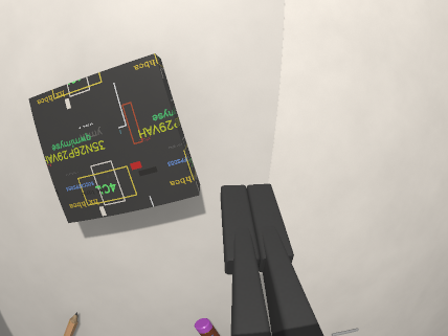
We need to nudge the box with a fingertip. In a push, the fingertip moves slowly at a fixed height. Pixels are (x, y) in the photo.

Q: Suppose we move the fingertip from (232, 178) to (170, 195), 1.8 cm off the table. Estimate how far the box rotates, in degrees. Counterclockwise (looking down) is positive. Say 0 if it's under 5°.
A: -17
